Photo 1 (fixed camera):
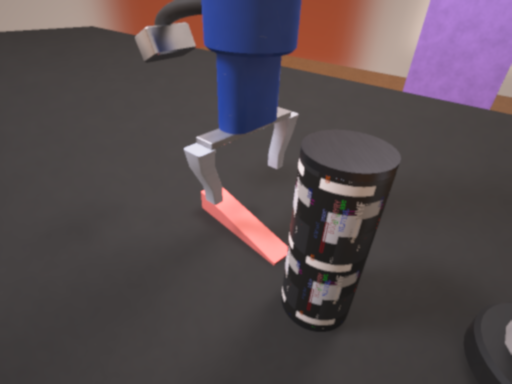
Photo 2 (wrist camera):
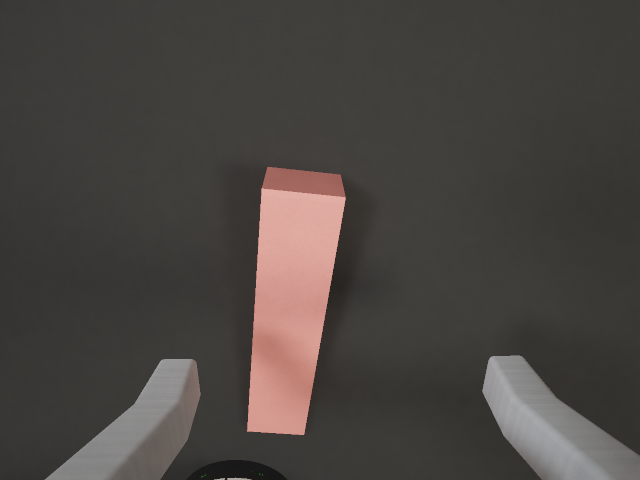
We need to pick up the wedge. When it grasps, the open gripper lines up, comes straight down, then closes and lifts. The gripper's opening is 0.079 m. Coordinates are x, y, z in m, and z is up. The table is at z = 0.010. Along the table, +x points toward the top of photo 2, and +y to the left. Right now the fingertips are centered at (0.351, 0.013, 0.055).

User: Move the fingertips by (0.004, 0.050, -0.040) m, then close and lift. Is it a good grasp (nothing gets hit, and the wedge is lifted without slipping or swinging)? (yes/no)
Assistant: no

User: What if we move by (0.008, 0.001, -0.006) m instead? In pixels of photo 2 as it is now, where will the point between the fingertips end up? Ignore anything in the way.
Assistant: (338, 340)

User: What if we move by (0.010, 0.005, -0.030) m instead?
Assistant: (322, 288)
